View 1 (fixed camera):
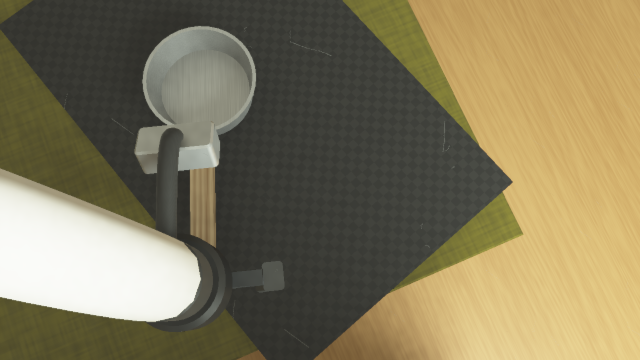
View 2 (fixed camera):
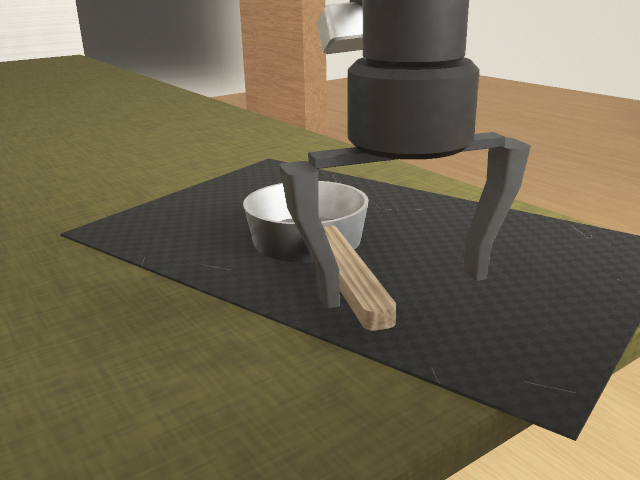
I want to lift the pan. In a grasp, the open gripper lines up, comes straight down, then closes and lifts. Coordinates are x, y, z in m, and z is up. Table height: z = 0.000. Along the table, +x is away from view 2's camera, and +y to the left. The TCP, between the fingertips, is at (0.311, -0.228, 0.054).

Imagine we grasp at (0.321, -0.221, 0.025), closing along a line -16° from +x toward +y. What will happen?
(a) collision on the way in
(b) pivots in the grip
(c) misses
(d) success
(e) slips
e
